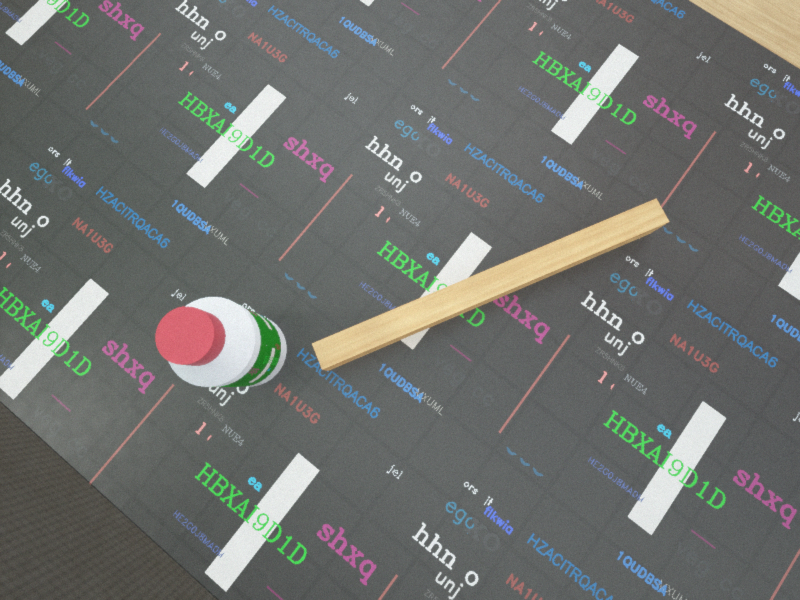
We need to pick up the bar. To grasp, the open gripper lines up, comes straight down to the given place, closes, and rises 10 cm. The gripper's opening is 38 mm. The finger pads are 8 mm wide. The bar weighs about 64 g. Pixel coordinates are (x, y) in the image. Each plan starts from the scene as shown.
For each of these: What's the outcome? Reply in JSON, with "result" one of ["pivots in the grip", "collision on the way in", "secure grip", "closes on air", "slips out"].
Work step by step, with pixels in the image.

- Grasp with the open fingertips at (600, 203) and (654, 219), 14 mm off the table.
Way in: a finger hits the bar at (661, 218).
Answer: {"result": "collision on the way in"}

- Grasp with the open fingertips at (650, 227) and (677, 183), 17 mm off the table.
Way in: a finger hits the bar at (652, 221).
Answer: {"result": "collision on the way in"}
